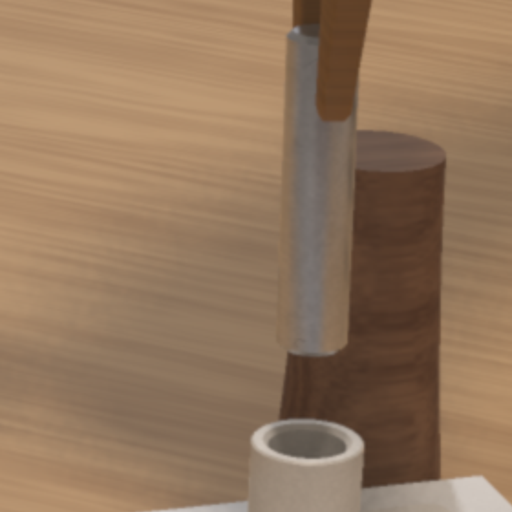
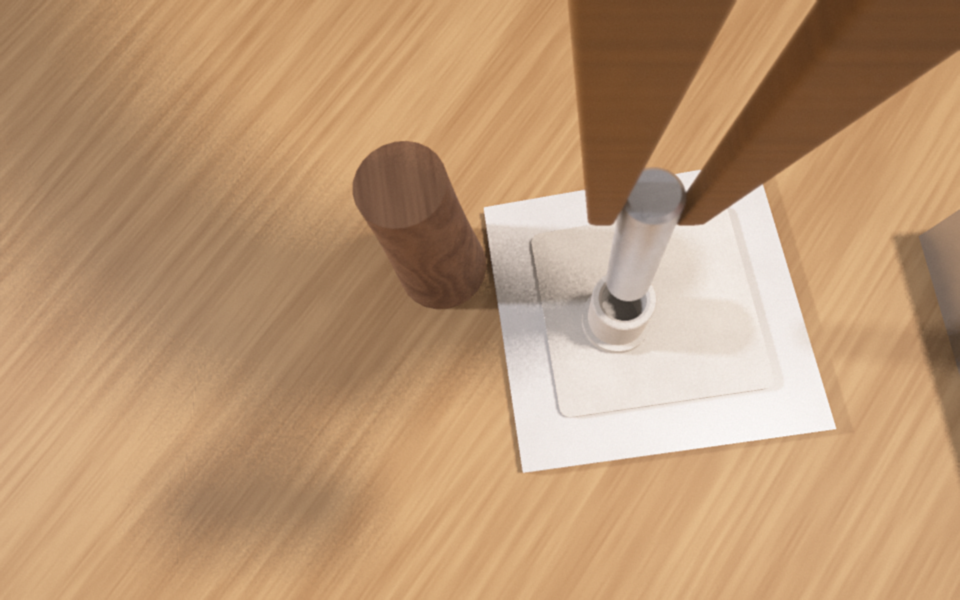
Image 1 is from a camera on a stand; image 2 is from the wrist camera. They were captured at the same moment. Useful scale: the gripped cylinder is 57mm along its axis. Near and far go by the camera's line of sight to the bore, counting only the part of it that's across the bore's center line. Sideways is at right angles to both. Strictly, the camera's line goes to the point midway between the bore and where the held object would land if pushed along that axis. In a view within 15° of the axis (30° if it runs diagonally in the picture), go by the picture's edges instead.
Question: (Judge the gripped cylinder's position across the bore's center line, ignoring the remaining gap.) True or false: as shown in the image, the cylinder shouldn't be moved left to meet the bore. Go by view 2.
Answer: True

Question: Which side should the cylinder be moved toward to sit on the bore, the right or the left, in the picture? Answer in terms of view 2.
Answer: right
